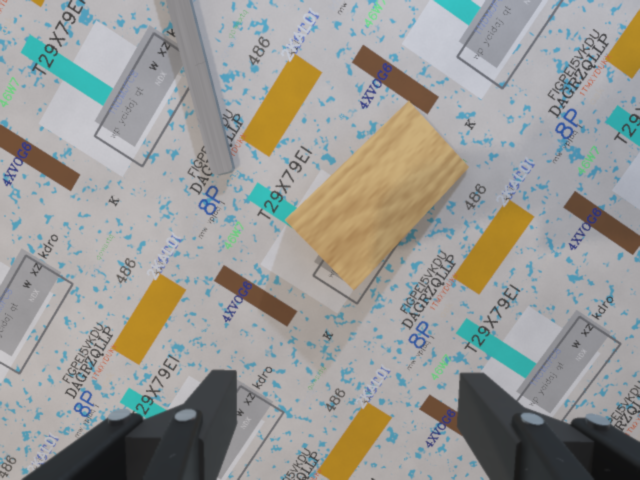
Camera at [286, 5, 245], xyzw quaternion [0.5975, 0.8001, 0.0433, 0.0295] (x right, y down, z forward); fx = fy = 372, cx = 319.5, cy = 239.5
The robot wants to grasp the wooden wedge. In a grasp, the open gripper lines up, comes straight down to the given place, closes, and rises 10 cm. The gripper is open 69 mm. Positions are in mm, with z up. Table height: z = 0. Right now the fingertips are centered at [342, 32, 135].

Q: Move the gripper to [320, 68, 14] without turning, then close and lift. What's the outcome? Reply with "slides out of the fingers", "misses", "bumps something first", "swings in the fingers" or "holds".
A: bumps something first

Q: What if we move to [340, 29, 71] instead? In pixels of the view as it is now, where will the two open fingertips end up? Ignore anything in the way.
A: [261, 324] and [404, 325]
